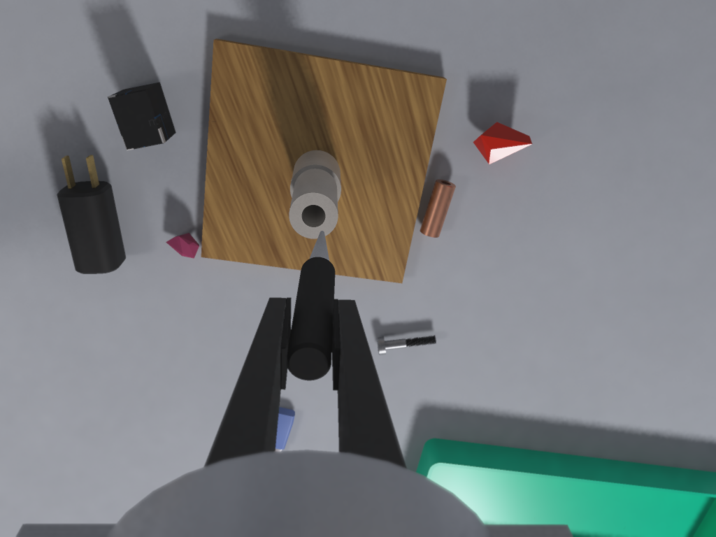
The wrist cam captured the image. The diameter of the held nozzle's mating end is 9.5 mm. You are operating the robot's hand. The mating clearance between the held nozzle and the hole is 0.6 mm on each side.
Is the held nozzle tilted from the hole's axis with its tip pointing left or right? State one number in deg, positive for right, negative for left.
1

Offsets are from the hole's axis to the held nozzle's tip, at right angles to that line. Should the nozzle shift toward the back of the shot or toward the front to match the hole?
Toward the front

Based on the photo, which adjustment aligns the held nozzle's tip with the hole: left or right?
left
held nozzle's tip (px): (322, 232)
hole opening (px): (313, 216)
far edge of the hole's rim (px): (312, 227)
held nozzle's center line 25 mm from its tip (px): (319, 256)
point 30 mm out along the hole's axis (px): (311, 241)
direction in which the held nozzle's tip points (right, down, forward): [-0.02, -0.42, 0.91]
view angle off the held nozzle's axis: 22°
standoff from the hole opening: 17.2 mm
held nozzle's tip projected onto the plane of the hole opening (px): (322, 218)
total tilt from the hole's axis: 1°
